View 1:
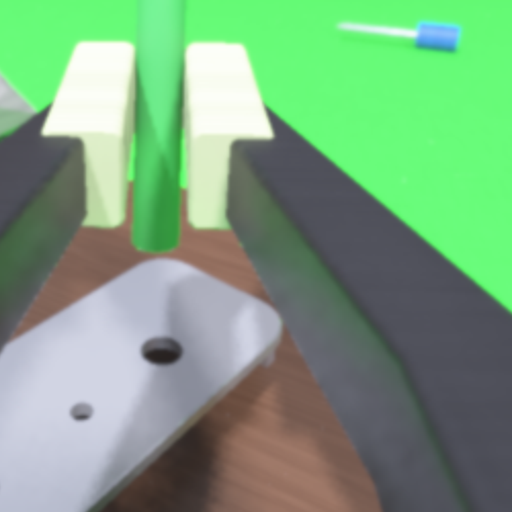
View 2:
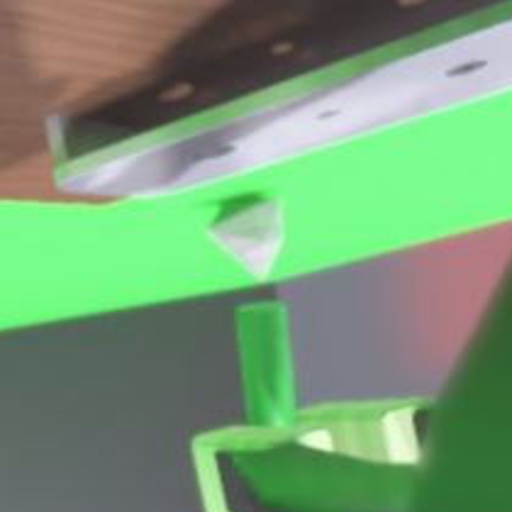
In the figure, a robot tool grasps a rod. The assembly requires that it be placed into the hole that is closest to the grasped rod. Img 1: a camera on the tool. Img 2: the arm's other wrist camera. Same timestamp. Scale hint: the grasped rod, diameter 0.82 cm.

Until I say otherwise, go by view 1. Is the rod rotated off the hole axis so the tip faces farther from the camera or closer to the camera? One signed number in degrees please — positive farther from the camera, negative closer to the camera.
-10
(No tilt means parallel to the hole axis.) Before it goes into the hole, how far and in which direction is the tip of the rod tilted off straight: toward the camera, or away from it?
10° toward the camera
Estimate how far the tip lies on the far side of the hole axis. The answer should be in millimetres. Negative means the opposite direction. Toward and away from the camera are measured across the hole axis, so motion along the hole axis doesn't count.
-5
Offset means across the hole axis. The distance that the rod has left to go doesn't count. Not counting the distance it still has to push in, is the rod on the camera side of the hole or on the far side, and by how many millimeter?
On the camera side, 5 mm.
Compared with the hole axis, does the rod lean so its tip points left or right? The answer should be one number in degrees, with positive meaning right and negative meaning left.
-1
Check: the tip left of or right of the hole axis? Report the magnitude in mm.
1 mm left
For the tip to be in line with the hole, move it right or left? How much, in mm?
1 mm right
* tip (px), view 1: (155,244)
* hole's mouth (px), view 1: (161,350)
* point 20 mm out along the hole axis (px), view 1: (163,263)
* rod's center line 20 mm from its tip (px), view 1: (158,132)
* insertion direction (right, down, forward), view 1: [-0.01, 0.93, 0.37]
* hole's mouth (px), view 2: (212,153)
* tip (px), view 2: (259,306)
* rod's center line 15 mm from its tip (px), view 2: (270,392)
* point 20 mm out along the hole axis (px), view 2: (234,270)
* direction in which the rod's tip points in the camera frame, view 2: [-0.13, -0.96, -0.24]
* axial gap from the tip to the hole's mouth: 27 mm
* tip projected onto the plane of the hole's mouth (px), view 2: (228,145)
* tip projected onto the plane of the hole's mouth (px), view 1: (154,366)
